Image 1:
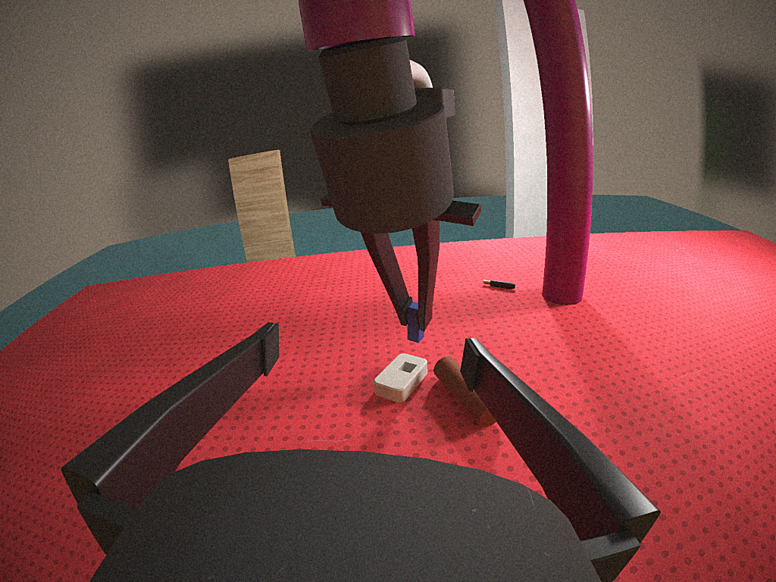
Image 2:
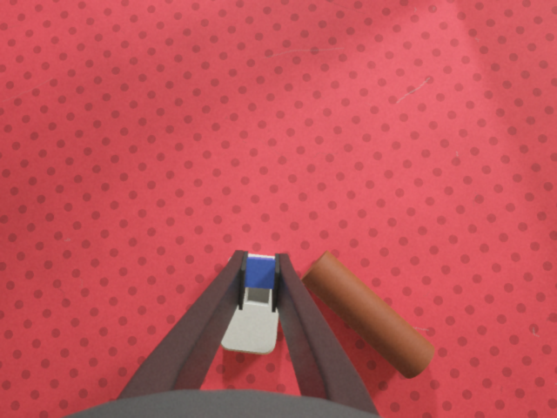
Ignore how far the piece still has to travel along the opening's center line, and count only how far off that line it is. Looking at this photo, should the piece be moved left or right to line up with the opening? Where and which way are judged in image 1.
It should be moved left.
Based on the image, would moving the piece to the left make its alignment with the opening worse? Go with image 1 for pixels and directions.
No
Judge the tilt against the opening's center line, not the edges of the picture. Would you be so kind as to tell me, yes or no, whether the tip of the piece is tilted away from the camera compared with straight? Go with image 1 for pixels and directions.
Yes
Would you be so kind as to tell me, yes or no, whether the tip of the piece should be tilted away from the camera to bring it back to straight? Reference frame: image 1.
No
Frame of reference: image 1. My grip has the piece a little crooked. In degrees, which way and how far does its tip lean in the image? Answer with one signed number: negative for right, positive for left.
4°
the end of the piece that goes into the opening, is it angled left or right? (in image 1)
left
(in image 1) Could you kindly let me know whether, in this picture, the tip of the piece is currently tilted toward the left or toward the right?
The tip is tilted toward the left.
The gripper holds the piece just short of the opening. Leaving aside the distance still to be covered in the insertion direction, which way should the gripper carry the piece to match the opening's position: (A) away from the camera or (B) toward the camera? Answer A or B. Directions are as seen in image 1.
B
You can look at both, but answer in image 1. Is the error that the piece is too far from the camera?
Yes
